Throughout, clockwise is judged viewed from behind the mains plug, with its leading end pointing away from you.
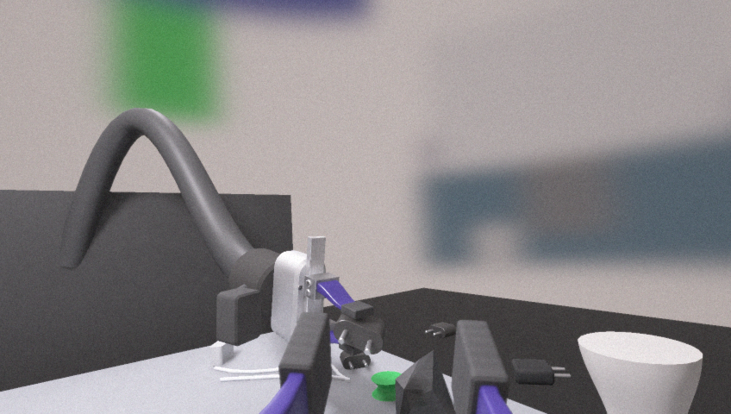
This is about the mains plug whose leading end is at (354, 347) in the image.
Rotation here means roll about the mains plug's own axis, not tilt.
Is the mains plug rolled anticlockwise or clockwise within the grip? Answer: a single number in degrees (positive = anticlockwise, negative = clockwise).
15
